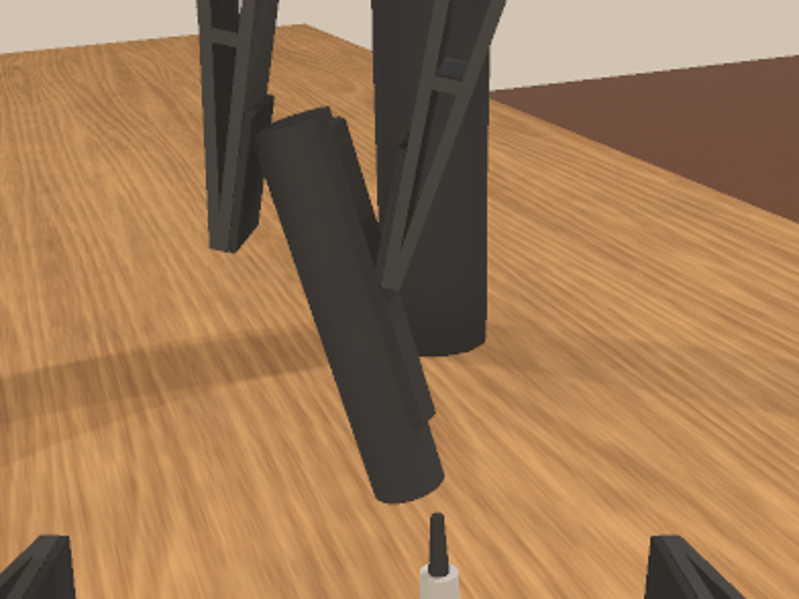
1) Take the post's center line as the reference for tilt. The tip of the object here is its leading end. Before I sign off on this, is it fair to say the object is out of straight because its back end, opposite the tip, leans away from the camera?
Yes

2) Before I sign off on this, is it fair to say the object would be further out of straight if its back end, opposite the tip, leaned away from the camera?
Yes

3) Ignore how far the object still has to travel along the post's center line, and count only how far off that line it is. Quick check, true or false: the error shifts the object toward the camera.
False

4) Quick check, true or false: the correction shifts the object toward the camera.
True

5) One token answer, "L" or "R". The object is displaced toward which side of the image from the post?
L

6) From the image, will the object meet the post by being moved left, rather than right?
No

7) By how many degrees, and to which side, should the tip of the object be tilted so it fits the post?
14° to the left

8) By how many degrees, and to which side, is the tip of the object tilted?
14° to the right
